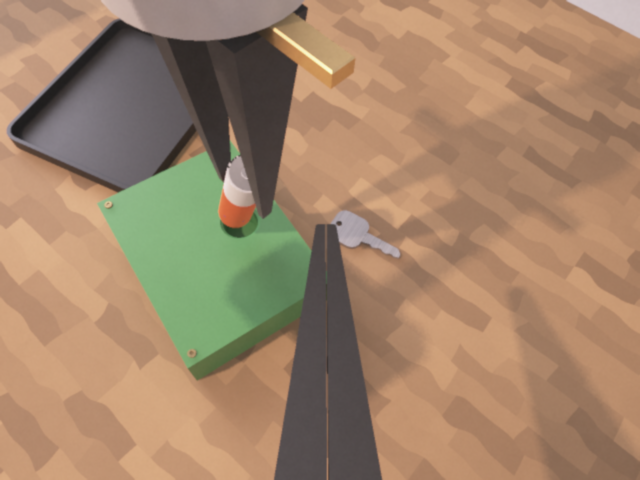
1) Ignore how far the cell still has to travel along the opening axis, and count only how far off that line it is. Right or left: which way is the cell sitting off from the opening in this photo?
left
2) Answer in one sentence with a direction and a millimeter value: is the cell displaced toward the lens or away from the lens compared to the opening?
It is displaced 4.0 mm toward the lens.
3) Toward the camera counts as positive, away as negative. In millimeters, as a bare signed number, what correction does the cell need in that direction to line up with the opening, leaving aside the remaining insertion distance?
-4.0
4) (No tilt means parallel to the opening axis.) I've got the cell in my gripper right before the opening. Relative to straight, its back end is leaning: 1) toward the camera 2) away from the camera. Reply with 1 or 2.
1
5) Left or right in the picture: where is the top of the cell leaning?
Right
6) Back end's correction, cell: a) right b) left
b
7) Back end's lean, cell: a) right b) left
a
